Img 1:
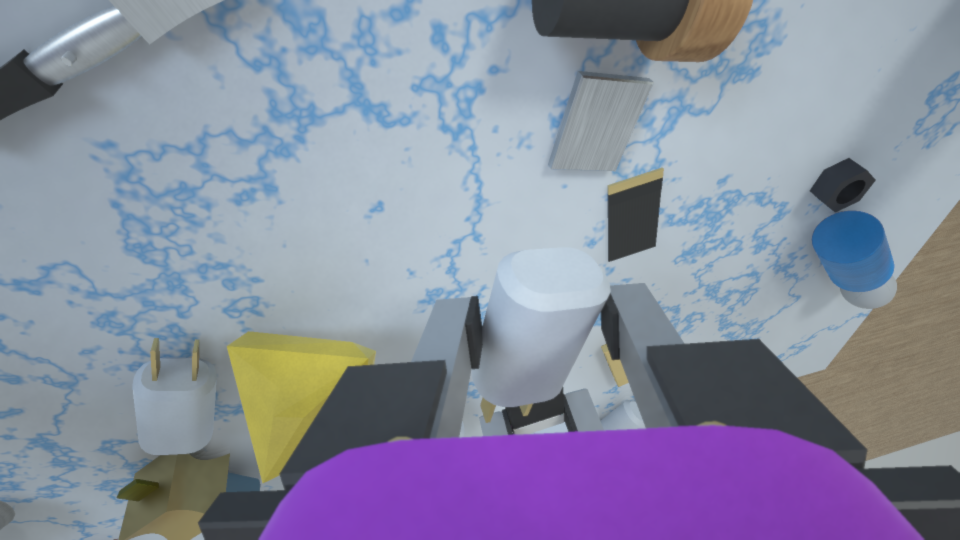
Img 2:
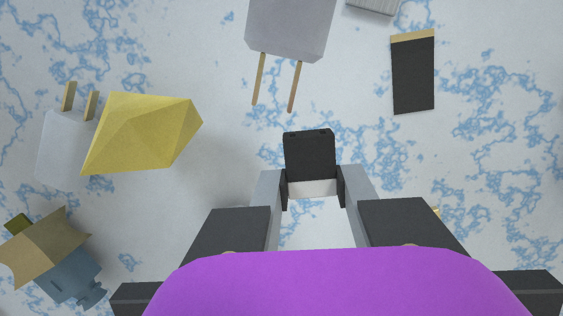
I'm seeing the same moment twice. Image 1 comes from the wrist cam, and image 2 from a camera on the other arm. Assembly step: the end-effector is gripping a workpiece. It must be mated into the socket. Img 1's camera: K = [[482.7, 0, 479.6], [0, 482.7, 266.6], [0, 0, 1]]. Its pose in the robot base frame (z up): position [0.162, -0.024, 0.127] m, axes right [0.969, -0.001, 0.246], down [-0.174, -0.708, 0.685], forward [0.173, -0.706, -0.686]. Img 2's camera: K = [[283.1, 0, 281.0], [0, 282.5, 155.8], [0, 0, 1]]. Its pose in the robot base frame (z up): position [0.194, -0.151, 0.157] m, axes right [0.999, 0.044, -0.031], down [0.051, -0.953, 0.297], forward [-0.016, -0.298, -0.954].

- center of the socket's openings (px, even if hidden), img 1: [530, 382]
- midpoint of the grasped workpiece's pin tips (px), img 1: [503, 410]
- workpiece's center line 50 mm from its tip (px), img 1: [543, 307]
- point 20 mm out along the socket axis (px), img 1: [525, 351]
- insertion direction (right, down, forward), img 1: [0.14, 0.68, 0.72]
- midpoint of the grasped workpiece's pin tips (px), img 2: [271, 108]
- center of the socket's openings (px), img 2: [307, 133]
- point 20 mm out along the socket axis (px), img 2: [303, 84]
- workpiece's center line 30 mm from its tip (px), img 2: [289, 18]
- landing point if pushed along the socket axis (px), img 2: [275, 144]
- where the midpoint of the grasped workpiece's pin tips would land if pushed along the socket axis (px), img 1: [508, 429]
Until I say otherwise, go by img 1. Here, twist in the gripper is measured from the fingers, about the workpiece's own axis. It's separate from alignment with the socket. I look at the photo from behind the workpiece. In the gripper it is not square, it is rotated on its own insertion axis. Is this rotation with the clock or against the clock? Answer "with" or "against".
against
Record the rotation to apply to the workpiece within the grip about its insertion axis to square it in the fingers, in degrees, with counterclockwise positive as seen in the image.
-18°
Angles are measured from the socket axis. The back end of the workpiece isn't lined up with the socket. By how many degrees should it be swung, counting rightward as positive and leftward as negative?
-18°
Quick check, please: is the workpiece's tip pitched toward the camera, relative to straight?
Yes
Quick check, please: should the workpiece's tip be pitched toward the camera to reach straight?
No
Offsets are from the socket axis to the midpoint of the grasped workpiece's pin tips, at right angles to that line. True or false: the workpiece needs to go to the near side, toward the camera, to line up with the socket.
False
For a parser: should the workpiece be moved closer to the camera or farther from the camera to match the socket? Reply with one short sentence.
It should be moved farther from the camera.
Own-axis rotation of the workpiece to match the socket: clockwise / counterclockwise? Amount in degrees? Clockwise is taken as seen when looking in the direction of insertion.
clockwise, 1°
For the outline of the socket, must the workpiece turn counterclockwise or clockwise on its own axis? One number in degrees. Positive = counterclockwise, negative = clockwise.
-1
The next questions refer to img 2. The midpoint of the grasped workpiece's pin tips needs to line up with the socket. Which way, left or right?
right
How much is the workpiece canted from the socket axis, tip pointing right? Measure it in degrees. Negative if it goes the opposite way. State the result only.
-18
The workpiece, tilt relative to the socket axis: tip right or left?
left
